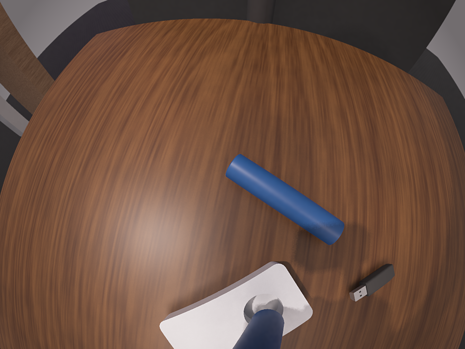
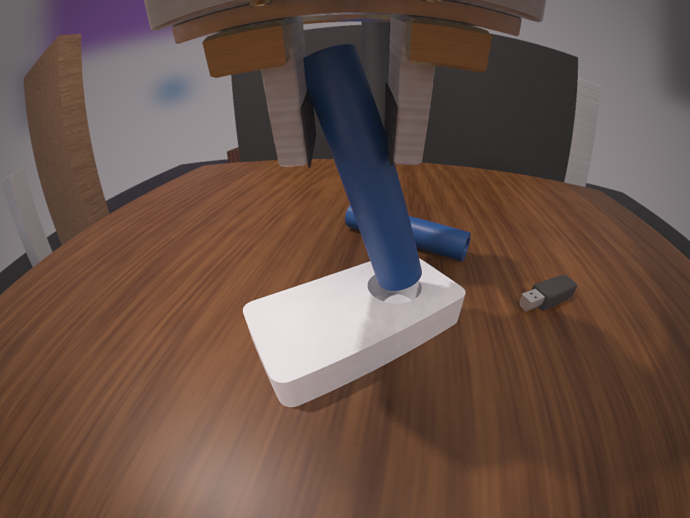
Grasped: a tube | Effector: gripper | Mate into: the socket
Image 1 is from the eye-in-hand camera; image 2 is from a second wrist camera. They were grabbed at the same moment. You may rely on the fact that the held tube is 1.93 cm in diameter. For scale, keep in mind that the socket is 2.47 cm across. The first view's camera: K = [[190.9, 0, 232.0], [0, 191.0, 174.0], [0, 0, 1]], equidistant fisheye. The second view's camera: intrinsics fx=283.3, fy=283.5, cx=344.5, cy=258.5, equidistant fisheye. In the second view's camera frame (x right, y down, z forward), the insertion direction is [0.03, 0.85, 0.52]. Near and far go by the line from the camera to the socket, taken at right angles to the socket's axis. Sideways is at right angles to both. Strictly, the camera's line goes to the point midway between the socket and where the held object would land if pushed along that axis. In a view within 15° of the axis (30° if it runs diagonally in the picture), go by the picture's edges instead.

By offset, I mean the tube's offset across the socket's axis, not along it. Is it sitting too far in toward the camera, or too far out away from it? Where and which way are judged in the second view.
Too far in toward the camera
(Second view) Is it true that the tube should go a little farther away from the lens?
Yes
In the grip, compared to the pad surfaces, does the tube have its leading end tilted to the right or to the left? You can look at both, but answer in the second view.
Right
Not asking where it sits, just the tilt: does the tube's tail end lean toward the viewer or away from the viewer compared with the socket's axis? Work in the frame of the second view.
Toward
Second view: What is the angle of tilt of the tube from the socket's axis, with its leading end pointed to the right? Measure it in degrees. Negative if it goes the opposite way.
17.0
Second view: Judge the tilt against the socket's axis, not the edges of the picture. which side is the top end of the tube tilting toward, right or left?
left
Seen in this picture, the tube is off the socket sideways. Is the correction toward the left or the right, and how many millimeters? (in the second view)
Toward the left, 1.7 mm
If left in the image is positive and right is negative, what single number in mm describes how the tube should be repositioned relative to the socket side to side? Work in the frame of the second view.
+1.7 mm
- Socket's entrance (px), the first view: [263, 311]
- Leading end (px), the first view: [267, 323]
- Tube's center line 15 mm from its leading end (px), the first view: [263, 334]
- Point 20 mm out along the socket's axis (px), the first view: [269, 323]
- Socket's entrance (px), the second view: [394, 285]
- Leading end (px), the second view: [399, 275]
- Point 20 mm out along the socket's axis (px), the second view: [397, 246]
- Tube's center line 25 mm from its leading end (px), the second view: [384, 223]
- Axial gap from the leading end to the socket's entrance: 8.9 mm
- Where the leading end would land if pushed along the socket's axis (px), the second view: [397, 292]
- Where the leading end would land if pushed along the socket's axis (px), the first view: [264, 318]
